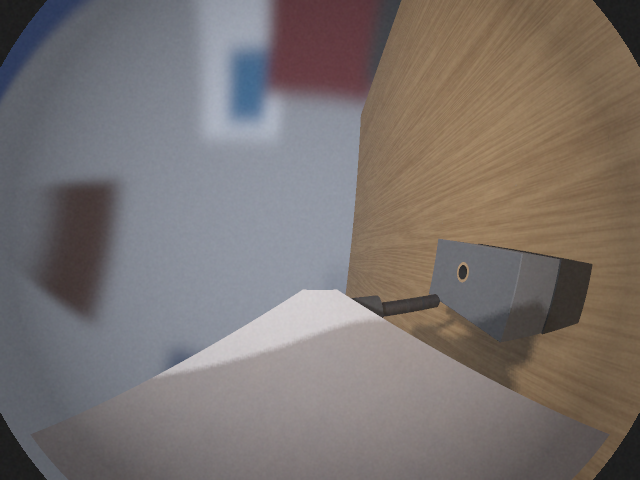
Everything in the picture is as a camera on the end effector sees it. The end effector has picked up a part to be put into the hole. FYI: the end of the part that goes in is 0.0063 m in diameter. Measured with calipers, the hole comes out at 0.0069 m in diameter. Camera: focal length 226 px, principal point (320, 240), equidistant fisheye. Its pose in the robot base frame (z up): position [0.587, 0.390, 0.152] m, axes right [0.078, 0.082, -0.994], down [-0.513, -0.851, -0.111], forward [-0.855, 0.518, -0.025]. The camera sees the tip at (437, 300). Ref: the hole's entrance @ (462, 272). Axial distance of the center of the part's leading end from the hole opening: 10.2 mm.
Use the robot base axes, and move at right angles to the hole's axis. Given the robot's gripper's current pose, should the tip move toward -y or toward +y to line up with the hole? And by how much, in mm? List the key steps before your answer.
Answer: Move toward the bottom of the picture ≈ -13.6 mm, along [-0.37, -0.93, 0.00]
Move further from the camera ≈ -5.5 mm, along [-0.93, 0.37, 0.00]
y: -13.6 × -0.93 + -5.5 × 0.37 = 10.6 mm
So: +y, 10.6 mm
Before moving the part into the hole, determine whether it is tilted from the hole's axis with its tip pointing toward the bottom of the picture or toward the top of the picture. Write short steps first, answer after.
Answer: Tip at (437, 300)
30 mm back along its center line: (378, 310)
If it were straight, that would be at (378, 298)
The difference has a component of 12.1 px toward the bottom of the picture
At about 2.31 px/mm, that's 12.1 / 2.31 = 5.2 mm
Its back end leans asin(5.2 / 30) = 10° that way, so its tip points toward the top of the picture
So: up
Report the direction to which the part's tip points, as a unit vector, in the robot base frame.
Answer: [0.05, 0.17, -0.98]
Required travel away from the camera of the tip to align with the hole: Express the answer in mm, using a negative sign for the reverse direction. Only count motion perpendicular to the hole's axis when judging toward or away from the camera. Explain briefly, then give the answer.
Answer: Tip at (437, 300), hole at (462, 272)
Gap along the axis ≈ 10.2 mm
Pushed straight in, it lands at (454, 300)
Its miss has a component of 6.6 px further from the camera
Scale that way ≈ 1.2 px/mm
Offset = 6.6 / 1.2 = 5.5 mm
So: -5.5
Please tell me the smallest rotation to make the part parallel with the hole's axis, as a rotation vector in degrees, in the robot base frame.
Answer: [-10, 3, 0]
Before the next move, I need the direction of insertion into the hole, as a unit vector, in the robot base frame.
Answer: [0.00, 0.00, -1.00]
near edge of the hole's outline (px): (467, 271)
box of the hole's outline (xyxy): [458, 264, 467, 279]
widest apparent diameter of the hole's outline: 15 px
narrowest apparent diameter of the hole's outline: 8 px
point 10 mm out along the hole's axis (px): (446, 271)
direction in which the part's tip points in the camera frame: [1.00, -0.06, 0.07]
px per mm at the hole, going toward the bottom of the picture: 2.1
